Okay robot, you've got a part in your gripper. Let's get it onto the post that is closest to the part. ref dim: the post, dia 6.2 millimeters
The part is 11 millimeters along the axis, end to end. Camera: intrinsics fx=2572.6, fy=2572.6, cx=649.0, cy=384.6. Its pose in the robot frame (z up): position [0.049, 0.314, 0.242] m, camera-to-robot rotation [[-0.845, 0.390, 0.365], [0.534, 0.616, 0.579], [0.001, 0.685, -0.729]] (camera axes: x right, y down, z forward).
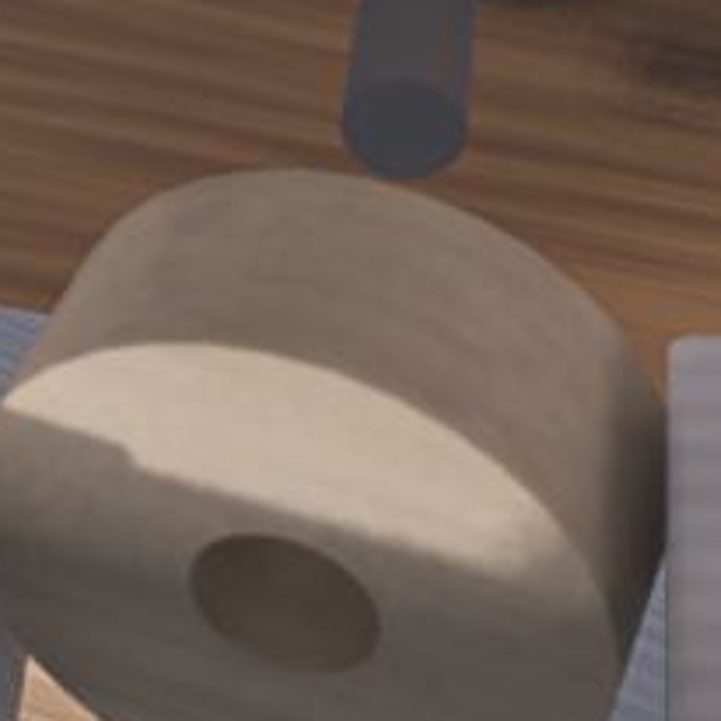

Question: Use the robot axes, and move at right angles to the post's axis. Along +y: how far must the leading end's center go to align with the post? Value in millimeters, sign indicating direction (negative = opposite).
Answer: 0.0
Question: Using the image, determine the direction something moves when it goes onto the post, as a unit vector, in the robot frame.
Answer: [0.00, 0.00, -1.00]
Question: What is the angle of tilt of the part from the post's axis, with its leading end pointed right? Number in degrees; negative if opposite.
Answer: 13.8
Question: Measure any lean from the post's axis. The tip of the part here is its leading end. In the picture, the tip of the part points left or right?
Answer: right
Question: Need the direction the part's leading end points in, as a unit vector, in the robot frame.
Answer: [-0.20, 0.13, -0.97]
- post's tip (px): [403, 129]
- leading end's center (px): [371, 422]
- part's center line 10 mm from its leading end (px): [292, 589]
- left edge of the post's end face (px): [340, 122]
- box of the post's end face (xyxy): [340, 78, 467, 179]
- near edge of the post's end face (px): [409, 78]
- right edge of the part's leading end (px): [677, 511]
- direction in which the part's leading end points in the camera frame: [0.24, -0.66, 0.71]
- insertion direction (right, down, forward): [0.00, -0.68, 0.73]
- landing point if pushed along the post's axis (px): [403, 129]
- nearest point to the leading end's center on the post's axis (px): [371, 422]
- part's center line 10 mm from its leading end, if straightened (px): [351, 595]
